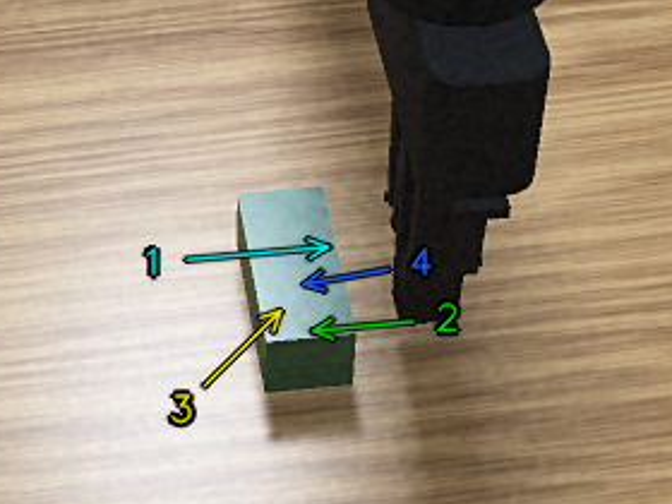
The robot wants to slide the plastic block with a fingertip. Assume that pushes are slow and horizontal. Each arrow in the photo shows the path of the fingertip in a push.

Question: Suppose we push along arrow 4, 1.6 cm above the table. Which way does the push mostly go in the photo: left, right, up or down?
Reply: left

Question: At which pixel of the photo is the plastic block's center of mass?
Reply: (293, 287)

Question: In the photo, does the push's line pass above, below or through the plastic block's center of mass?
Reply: Through it

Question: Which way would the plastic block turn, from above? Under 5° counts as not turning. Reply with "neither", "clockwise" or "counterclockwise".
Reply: neither
